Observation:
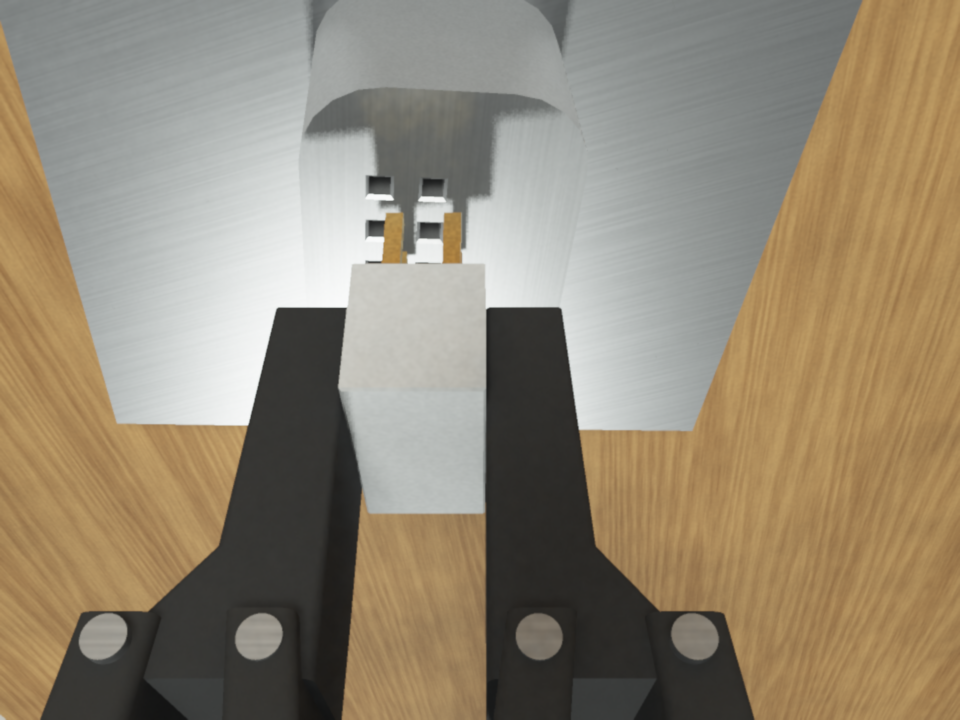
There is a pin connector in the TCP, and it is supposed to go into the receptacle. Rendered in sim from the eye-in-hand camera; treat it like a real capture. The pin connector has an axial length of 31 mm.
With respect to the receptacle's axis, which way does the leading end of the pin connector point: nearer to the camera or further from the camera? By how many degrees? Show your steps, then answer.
Leading end at [428, 274]
30 mm back along its center line: [420, 450]
If it were straight, that would be at [433, 426]
The difference has a component of 26.7 px further from the camera
At about 5.03 px/mm, that's 26.7 / 5.03 = 5.3 mm
Its tail end leans asin(5.3 / 30) = 10° that way, so its leading end points nearer to the camera
So: 10° nearer
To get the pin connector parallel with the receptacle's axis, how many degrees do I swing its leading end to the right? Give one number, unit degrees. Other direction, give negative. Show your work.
Leading end at [428, 274]
30 mm back along its center line: [420, 450]
If it were straight, that would be at [433, 426]
The difference has a component of 13.2 px to the left
At about 7.8 px/mm, that's 13.2 / 7.8 = 1.7 mm
Its tail end leans asin(1.7 / 30) = 3° that way, so its leading end points to the right
So: -3
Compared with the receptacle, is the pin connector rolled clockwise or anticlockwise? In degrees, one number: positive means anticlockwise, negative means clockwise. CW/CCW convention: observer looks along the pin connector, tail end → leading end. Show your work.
Across its leading end, its midline runs from [393, 274] to [462, 274]
Matched to the receptacle, that would run from [393, 272] to [462, 277]
So it's rolled about 6° anticlockwise
So: 6
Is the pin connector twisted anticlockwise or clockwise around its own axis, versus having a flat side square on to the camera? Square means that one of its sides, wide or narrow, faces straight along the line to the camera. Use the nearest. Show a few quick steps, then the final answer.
Across its leading end, its midline runs from [393, 274] to [462, 274]
Square to the camera, that would run from [393, 273] to [462, 276]
So it's rolled about 4° anticlockwise
So: Anticlockwise
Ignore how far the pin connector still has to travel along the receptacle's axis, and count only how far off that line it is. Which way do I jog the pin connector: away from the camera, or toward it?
away
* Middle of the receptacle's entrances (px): [403, 252]
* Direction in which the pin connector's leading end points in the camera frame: [0.00, -0.82, 0.57]
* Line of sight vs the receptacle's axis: 38°
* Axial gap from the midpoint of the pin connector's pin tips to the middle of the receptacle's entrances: 9.7 mm
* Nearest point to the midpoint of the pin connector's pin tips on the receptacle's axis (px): [404, 291]
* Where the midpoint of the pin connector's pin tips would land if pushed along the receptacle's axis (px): [426, 235]
